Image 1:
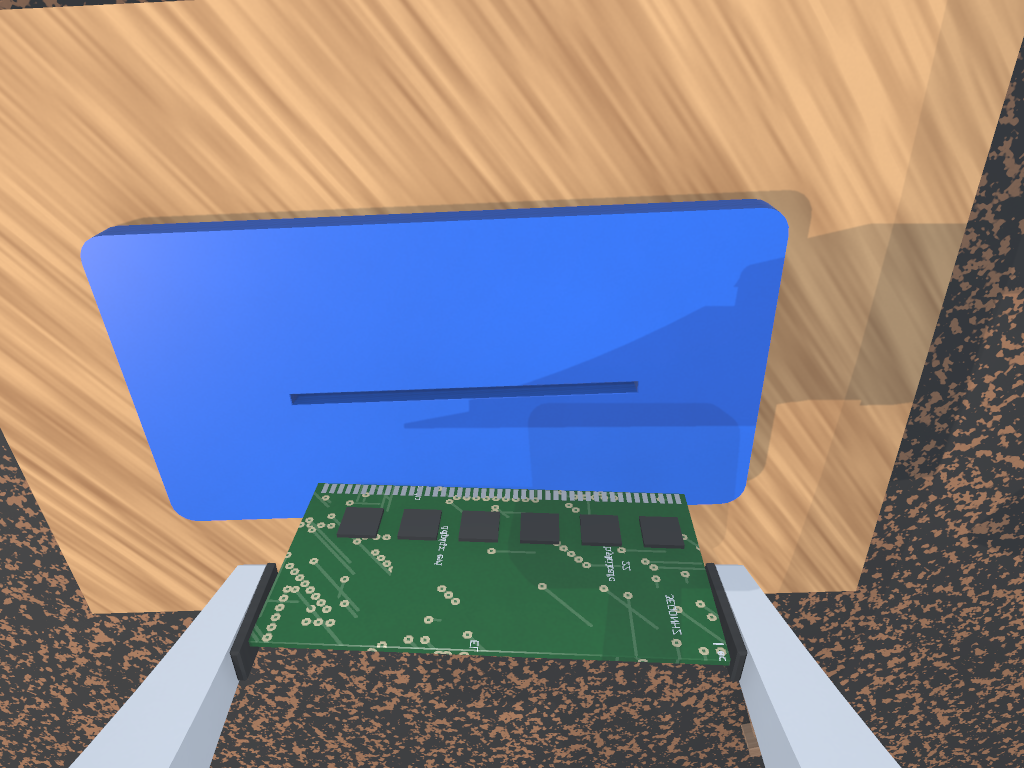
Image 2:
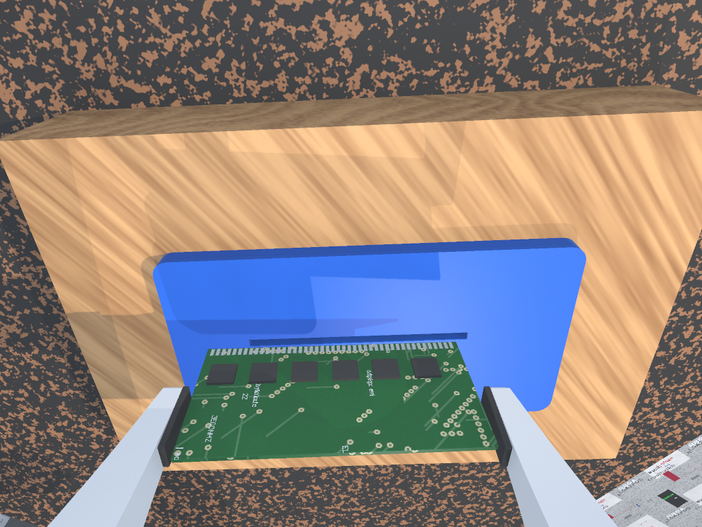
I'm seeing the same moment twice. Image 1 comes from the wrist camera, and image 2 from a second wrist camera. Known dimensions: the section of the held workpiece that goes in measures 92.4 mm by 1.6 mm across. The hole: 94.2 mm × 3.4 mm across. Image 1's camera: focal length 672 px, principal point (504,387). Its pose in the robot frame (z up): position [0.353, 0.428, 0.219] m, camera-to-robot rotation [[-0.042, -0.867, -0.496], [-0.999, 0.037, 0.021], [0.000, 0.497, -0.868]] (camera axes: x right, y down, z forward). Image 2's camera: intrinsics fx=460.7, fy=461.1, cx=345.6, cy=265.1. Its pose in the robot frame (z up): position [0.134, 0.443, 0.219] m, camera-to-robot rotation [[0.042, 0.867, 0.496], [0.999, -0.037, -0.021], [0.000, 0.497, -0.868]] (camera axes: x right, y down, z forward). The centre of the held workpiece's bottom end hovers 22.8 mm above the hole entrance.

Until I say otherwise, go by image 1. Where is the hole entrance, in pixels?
(463,393)
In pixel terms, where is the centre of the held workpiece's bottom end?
(499,490)
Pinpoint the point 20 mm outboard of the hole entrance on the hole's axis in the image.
(459,434)
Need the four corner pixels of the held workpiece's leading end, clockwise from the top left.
(327,482), (674,493), (674,498), (328,487)
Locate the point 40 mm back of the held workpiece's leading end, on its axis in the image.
(488,618)
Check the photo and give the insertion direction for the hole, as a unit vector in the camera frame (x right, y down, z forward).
[0.00, -0.50, 0.87]
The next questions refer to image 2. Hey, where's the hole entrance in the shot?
(357,339)
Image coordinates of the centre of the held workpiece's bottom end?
(333,346)
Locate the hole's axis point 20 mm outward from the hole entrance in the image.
(358,371)
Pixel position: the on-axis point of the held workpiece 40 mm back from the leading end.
(336,431)
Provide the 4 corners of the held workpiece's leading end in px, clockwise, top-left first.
(214,348), (449,341), (449,344), (215,352)
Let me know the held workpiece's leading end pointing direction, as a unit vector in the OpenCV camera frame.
[-0.05, -0.48, 0.88]
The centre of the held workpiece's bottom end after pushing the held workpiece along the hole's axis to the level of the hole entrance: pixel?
(334,311)
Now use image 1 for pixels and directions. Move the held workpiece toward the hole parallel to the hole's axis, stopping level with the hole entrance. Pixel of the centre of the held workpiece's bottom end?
(499,439)
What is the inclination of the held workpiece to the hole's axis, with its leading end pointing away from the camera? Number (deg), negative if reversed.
-1.5
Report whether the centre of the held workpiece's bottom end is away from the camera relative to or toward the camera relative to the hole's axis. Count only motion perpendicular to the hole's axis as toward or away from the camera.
Away
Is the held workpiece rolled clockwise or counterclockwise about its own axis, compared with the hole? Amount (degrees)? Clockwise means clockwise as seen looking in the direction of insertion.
Clockwise, 2.4°
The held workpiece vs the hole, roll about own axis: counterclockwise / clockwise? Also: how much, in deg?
Clockwise, 2.4°
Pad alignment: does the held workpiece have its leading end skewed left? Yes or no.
No
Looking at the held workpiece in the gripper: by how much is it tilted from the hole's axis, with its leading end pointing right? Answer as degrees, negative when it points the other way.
2.6
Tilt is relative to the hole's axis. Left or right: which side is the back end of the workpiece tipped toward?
Left
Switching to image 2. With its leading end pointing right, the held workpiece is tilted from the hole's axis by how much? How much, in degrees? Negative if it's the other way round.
-2.7
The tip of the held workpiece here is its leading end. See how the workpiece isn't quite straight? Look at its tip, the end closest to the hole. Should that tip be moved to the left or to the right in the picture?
Right
